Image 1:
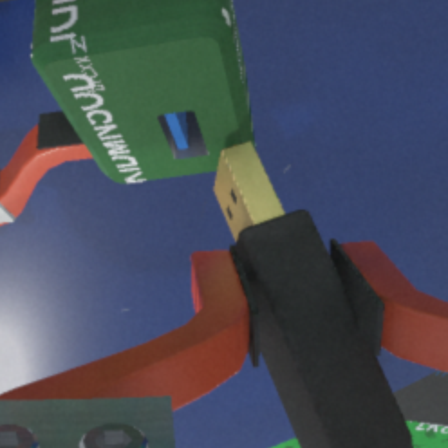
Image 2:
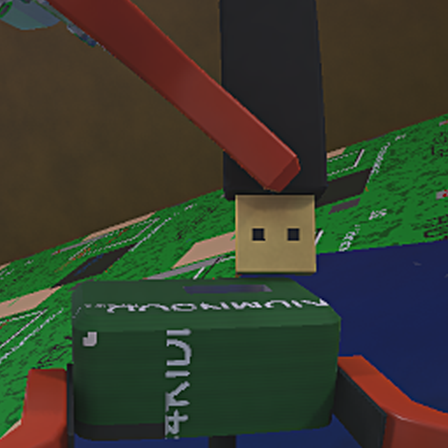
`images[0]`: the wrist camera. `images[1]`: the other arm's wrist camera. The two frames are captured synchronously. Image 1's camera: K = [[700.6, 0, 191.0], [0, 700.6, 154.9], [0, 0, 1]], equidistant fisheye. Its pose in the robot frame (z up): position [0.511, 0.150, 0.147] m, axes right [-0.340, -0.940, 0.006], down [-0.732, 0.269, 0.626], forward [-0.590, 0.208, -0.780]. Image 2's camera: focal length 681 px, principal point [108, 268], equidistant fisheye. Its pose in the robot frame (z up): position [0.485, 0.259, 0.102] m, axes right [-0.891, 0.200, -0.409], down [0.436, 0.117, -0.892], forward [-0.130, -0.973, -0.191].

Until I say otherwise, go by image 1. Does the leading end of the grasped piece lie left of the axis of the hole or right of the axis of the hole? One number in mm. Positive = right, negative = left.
+6
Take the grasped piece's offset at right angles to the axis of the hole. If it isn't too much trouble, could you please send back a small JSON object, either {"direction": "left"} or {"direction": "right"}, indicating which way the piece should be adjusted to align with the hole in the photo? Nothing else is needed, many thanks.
{"direction": "left"}
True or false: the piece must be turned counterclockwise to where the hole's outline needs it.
True
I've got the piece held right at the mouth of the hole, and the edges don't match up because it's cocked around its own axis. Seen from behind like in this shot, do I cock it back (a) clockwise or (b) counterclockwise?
b
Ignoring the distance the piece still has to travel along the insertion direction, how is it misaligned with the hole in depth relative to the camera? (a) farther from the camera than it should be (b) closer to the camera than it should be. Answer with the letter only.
a
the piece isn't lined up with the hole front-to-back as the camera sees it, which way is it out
back, away from the camera
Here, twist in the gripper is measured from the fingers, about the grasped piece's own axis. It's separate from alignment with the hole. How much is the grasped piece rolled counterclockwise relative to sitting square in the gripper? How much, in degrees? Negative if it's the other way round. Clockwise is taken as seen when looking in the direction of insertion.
-1
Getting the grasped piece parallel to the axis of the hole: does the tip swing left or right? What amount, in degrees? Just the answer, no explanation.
17 deg right
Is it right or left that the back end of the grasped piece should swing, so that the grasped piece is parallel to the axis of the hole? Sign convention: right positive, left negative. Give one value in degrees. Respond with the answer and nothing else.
-17
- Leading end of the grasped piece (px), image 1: [231, 165]
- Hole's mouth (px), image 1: [184, 136]
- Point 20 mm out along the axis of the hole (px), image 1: [194, 282]
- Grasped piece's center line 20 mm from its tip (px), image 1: [288, 293]
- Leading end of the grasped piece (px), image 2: [275, 274]
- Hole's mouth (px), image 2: [227, 288]
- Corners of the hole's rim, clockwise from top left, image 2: [182, 286], [264, 284], [273, 291], [187, 293]
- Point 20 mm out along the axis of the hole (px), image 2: [230, 146]
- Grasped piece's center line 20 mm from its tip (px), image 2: [273, 145]
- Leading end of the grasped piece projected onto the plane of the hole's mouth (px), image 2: [274, 279]
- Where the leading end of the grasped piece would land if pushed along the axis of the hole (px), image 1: [230, 160]
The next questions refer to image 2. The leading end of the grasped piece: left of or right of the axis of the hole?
Right
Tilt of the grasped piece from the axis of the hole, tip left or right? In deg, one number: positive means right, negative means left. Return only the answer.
+2
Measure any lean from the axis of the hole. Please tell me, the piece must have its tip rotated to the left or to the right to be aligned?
To the left.
